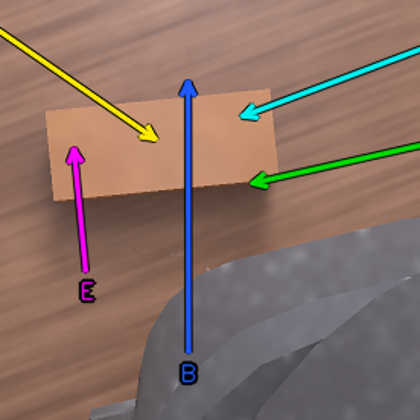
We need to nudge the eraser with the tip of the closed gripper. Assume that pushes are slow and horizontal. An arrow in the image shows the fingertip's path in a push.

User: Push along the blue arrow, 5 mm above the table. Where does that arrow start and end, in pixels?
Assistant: From (188, 351) to (188, 82)

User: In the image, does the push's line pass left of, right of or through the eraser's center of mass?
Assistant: Right of it

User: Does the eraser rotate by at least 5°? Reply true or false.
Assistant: true
